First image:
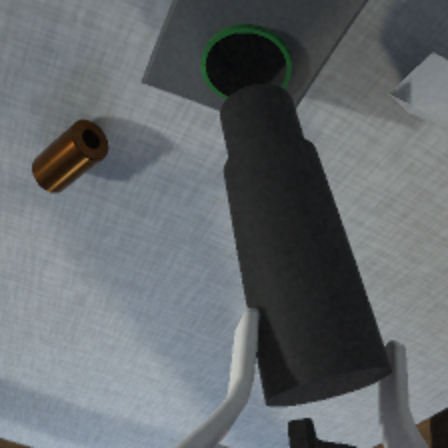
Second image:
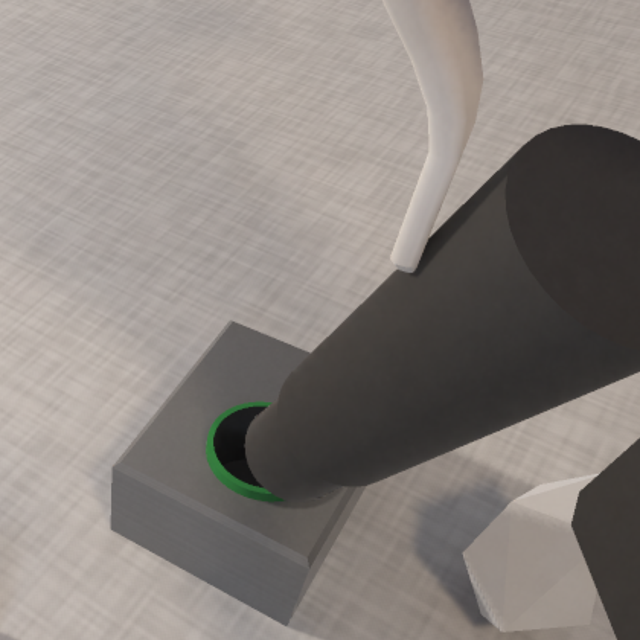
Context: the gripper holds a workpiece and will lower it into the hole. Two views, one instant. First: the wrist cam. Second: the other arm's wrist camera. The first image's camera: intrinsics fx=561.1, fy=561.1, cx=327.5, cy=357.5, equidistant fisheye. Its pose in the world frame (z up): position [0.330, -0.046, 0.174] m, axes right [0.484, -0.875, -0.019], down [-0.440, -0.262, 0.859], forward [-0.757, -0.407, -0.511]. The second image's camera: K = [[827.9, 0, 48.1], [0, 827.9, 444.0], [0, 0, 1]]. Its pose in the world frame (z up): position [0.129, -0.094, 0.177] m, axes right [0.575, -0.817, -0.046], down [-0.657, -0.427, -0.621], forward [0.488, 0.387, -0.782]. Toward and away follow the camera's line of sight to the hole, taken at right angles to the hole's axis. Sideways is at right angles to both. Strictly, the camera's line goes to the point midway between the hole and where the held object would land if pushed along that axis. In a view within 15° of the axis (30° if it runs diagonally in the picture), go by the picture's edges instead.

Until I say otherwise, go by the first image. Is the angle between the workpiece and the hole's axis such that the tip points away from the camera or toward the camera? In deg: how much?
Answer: 13.2 degrees toward
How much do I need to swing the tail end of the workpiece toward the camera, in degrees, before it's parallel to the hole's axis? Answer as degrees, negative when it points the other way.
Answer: 13.2
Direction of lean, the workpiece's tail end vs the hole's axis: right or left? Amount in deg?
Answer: 19.9 degrees right
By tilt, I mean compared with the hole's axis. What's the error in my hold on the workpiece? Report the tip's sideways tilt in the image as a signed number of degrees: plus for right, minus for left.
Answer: -19.9°
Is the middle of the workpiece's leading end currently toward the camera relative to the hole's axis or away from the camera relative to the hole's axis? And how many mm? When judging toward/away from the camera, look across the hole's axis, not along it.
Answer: 7.4 mm away
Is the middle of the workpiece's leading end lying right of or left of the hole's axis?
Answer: Right
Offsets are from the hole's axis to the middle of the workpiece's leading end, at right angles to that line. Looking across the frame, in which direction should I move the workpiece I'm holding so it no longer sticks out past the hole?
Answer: To the left.
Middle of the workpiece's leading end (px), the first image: [255, 107]
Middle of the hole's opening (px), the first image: [245, 67]
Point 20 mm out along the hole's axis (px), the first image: [236, 105]
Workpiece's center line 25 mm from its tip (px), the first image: [274, 178]
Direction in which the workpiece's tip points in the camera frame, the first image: [-0.25, -0.94, 0.21]
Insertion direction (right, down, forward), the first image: [0.02, -0.86, 0.51]
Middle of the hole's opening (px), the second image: [266, 445]
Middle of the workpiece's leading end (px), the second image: [290, 454]
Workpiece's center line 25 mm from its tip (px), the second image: [355, 411]
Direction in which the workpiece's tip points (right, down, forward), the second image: [-0.19, 0.32, 0.93]
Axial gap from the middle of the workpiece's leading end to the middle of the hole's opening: 8.3 mm
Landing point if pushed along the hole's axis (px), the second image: [283, 478]
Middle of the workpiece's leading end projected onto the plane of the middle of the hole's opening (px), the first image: [259, 92]
